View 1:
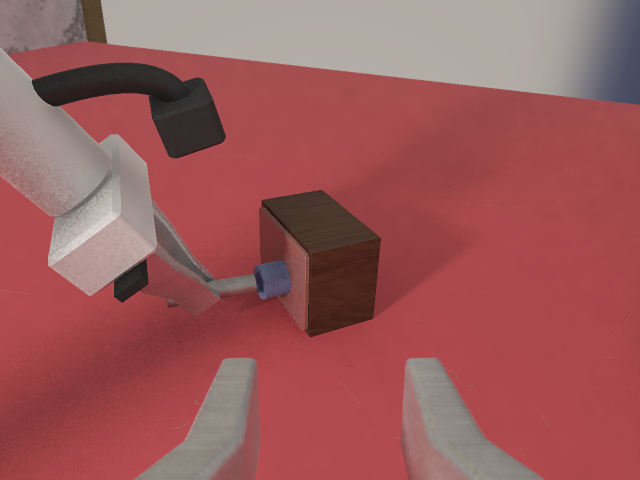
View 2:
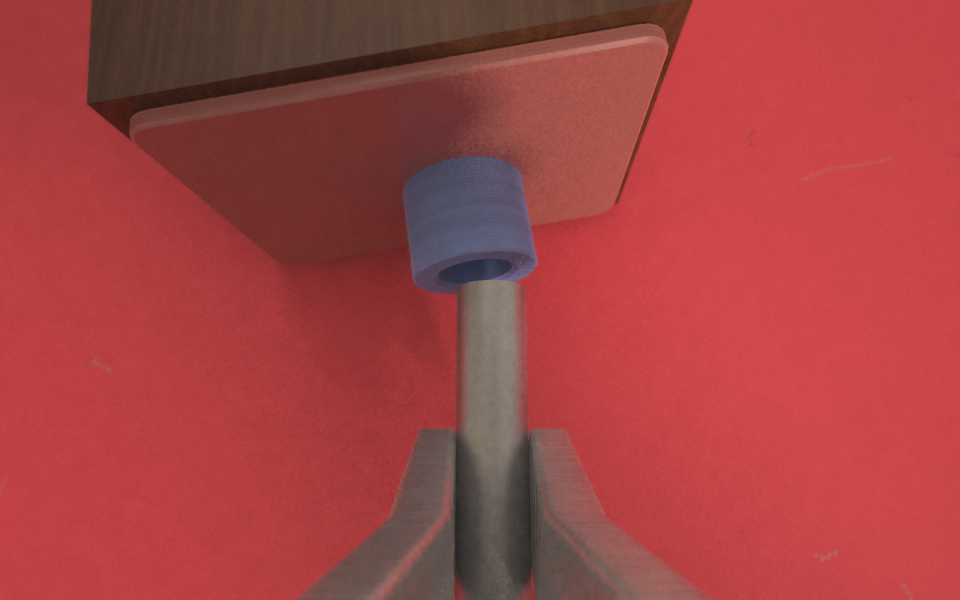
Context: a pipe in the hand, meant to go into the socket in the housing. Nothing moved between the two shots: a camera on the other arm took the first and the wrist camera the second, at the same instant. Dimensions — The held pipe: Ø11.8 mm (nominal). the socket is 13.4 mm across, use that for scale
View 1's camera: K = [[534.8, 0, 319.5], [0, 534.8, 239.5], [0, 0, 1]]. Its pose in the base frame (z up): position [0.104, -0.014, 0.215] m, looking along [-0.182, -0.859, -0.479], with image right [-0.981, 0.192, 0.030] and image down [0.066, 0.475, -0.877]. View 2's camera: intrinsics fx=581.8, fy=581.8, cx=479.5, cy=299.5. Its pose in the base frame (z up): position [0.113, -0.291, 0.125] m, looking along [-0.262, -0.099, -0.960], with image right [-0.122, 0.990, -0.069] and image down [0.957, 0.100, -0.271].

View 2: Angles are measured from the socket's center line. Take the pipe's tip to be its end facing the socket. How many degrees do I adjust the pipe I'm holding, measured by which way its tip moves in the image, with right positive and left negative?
-8°
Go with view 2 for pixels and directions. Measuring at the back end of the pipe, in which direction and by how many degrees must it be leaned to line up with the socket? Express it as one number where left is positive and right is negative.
-8°
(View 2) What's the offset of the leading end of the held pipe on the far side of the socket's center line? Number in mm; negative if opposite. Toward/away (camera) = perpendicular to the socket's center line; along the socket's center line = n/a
-2.3
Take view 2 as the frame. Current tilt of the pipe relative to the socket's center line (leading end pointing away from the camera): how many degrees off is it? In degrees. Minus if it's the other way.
-2
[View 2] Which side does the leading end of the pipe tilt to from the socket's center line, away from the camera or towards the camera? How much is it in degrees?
2° towards
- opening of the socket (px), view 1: [259, 282]
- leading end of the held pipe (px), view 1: [254, 282]
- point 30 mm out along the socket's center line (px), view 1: [213, 293]
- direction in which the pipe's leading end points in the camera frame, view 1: [0.95, -0.15, 0.27]
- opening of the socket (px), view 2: [475, 274]
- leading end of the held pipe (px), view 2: [491, 289]
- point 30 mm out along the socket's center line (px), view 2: [502, 446]
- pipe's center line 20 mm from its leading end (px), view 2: [492, 407]
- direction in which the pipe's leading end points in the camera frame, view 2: [0.00, -0.97, 0.24]
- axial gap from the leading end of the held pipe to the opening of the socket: 3.9 mm
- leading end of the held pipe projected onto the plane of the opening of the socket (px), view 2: [487, 268]
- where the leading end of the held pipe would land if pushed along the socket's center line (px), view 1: [260, 281]
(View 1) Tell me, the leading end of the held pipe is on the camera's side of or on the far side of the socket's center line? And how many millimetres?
3.2 mm to the camera's side
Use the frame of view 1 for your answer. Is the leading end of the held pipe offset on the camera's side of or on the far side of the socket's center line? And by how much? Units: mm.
3.2 mm to the camera's side
